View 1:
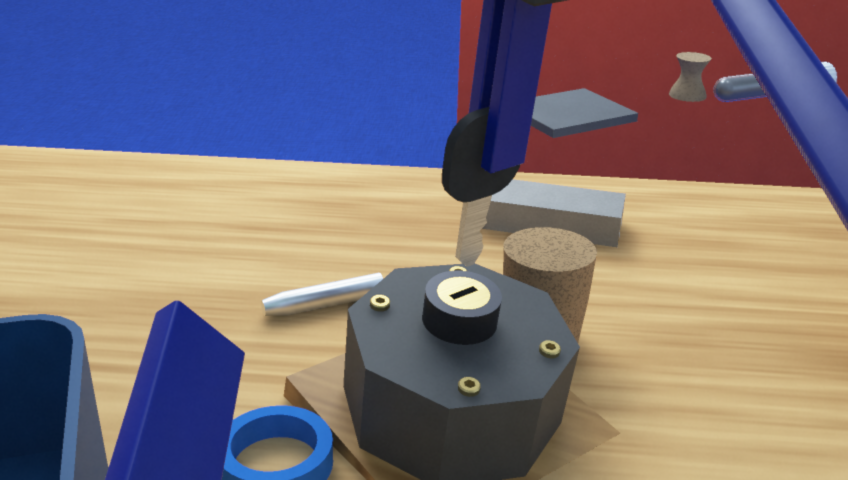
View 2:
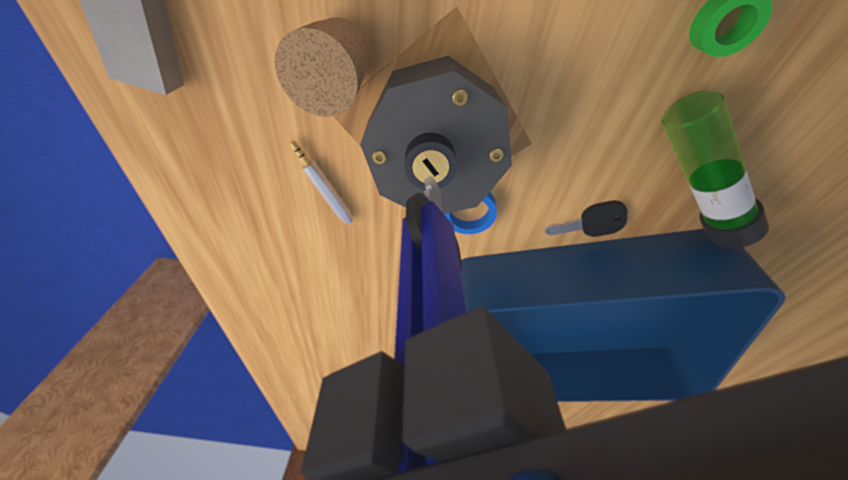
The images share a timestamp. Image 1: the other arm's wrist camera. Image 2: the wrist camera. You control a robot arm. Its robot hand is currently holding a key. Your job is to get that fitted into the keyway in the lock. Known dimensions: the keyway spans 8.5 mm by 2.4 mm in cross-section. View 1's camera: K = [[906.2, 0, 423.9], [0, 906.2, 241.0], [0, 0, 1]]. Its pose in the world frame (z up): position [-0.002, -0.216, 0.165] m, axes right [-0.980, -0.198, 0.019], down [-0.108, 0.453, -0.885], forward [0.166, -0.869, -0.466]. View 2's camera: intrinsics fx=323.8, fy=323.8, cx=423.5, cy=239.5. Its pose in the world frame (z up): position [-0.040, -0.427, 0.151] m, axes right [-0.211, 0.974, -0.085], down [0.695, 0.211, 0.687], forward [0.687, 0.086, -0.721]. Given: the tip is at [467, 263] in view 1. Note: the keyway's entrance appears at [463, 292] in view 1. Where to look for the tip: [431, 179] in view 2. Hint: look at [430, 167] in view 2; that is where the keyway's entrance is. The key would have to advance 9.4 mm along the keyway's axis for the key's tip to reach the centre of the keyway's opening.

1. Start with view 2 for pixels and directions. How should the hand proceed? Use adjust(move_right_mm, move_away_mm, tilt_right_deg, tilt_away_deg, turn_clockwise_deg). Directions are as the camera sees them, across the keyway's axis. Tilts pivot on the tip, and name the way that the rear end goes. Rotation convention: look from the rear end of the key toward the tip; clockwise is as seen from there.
adjust(0.0, 0.0, 0, 0, 0)
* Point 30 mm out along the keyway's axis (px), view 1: [478, 195]
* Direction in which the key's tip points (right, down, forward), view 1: [-0.10, 0.83, 0.55]
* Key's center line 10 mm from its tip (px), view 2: [432, 193]
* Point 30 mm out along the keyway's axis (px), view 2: [433, 211]
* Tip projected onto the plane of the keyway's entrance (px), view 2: [430, 167]
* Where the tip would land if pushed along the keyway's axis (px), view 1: [463, 292]
